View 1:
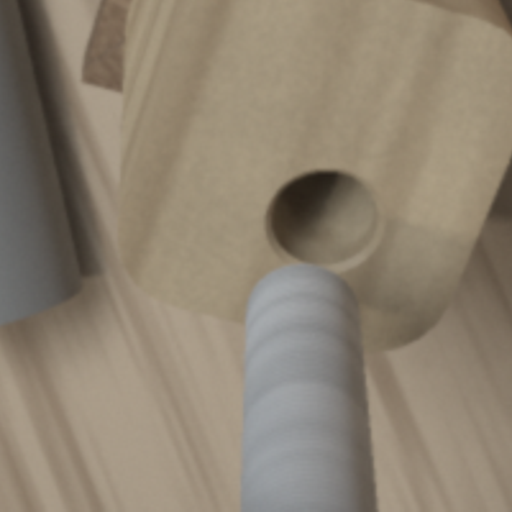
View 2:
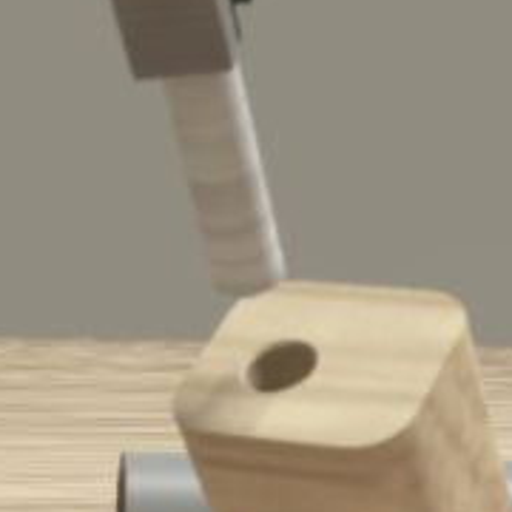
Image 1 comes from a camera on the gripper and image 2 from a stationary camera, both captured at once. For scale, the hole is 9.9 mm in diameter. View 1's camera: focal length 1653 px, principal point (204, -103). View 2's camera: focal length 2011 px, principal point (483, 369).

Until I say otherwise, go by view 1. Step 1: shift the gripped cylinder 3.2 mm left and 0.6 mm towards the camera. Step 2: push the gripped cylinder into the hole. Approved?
No. That move goes the wrong way. Swing the gripped cylinder's tail end 3° right and 4° away from the camera, pivoting on its leading end. Move the gripped cylinder 3.2 mm right and 0.6 mm towards the camera. Then push it straight in.
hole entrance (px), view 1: (325, 222)
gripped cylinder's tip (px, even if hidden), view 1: (302, 310)
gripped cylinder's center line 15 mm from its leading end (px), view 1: (306, 414)
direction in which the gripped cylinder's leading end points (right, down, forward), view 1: [0.04, -0.29, 0.96]
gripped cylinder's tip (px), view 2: (249, 281)
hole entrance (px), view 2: (278, 365)
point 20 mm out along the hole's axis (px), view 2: (239, 248)
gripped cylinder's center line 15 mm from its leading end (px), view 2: (226, 183)
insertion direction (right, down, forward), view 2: [0.19, 0.76, 0.63]
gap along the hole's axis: 12.4 mm
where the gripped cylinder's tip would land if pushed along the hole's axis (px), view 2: (273, 352)
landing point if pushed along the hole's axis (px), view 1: (291, 233)
